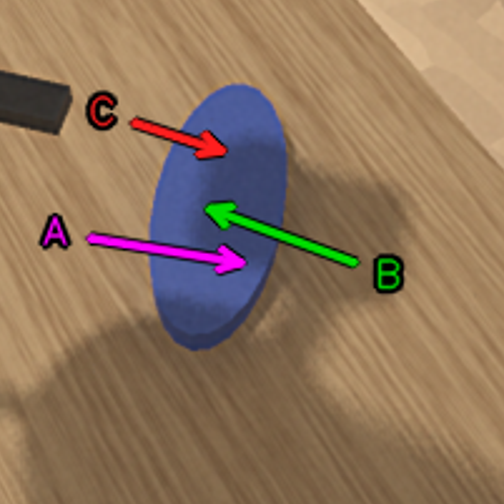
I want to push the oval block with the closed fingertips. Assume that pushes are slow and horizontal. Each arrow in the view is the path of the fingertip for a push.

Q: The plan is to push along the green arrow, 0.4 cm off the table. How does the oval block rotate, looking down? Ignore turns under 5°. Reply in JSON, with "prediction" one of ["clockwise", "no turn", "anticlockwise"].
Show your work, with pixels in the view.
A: The push goes from (354, 262) to (209, 209).
In the view, it goes mostly left.
The center of mass is at (219, 210).
The push's line passes through the center of mass.
Pushing left, through the center of mass, slides it with almost no turn.
Answer: {"prediction": "no turn"}
